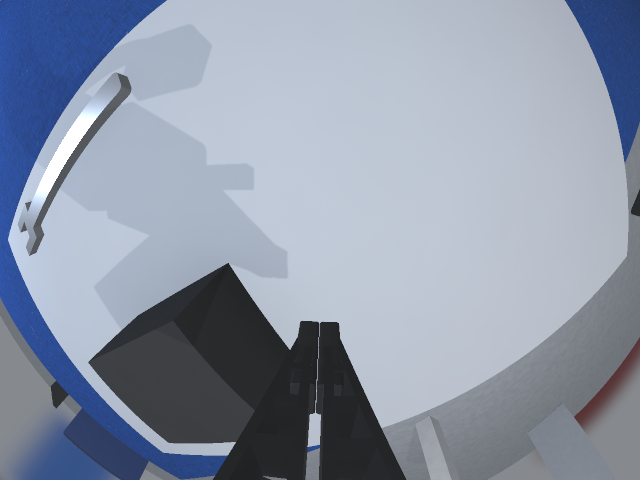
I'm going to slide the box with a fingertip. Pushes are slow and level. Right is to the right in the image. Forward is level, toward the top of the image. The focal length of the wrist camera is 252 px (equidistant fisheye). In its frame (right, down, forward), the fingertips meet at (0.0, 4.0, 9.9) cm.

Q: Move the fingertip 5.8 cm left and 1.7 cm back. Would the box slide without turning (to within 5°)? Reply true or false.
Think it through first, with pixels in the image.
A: The push goes from (319, 336) to (201, 354).
In the image, it goes mostly left.
The center of mass is at (189, 367). Projected to the push's height, it's at (181, 381).
The push's line passes above the center of mass.
Pushing left, above the center of mass, turns it counterclockwise.
Answer: false

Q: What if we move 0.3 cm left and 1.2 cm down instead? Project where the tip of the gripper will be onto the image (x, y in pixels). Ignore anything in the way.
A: (312, 320)

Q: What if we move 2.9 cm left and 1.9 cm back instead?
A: (256, 364)

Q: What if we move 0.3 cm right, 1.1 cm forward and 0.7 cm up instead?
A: (326, 324)

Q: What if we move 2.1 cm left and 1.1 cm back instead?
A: (271, 353)

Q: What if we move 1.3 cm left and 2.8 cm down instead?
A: (295, 302)

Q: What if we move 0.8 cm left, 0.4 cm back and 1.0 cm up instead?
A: (297, 357)
